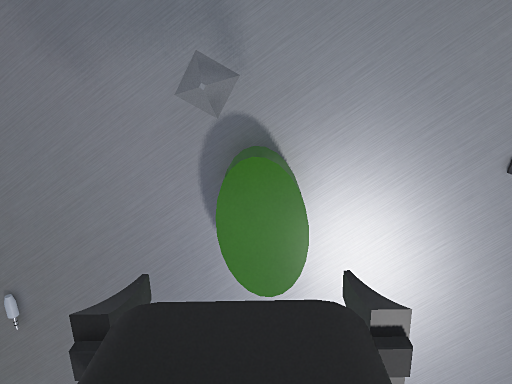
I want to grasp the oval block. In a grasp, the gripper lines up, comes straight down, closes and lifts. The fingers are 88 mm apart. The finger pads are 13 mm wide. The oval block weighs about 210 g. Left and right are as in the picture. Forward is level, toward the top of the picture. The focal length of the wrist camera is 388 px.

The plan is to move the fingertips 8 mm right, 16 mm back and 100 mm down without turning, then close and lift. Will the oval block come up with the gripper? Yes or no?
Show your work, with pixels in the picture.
Open fingertips: [202, 232] and [325, 229]
Their height above the table: 43 mm
Way in: clear.
Between the pads: nothing. They close 3 mm short of it.
Answer: No
